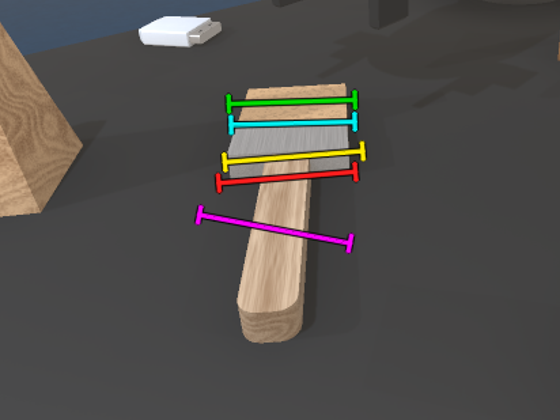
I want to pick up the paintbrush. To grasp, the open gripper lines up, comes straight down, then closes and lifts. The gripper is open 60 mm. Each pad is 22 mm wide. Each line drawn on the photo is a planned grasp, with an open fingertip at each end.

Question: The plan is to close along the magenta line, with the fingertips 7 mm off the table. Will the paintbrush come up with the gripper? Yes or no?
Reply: Yes
